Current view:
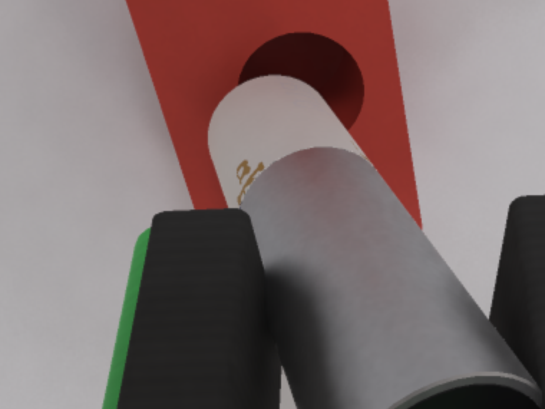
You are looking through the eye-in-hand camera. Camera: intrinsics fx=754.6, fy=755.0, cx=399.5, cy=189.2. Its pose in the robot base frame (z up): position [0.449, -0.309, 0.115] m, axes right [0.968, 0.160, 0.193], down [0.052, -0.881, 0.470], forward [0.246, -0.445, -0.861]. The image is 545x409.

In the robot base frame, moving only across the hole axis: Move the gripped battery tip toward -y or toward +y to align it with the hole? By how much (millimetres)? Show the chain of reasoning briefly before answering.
Move to the right ≈ 5.4 mm, along [0.97, 0.24, 0.00]
Move away from the viewer ≈ -3.5 mm, along [0.24, -0.97, 0.00]
y: 5.4 × 0.24 + -3.5 × -0.97 = 4.7 mm
Final answer: 4.7 mm +y
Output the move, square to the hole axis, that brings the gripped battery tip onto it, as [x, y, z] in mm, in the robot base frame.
[4.4, 4.7, 0.0]
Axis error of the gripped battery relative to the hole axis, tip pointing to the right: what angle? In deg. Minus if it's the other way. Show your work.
Tip at (271, 134)
50 mm back along its center line: (384, 347)
If it were straight, that would be at (297, 364)
The difference has a component of 88.4 px to the right
At about 11.19 px/mm, that's 88.4 / 11.19 = 7.9 mm
Its tail end leans asin(7.9 / 50) = 9° that way, so its tip points to the left
Final answer: -9
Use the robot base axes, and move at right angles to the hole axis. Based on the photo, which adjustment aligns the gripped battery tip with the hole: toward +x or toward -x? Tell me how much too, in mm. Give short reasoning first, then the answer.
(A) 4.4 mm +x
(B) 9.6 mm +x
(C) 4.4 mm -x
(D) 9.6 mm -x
Move to the right ≈ 5.4 mm, along [0.97, 0.24, 0.00]
Move away from the viewer ≈ -3.5 mm, along [0.24, -0.97, 0.00]
x: 5.4 × 0.97 + -3.5 × 0.24 = 4.4 mm
Final answer: A
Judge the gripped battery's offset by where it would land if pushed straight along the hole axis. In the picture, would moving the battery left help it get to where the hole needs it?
No
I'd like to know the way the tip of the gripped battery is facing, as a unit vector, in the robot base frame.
[-0.16, -0.03, -0.99]
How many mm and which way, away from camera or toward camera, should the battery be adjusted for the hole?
3.5 mm toward the camera.
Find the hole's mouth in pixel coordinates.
(301, 94)
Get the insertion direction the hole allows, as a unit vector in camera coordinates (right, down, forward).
[-0.19, -0.47, 0.86]
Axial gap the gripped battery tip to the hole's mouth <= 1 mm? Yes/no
No
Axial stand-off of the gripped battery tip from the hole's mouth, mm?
5.3 mm
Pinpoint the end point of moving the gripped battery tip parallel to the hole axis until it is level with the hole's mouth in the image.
(269, 120)
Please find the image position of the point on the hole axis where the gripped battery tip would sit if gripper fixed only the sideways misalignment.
(304, 107)
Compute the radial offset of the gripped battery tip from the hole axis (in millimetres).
6.4
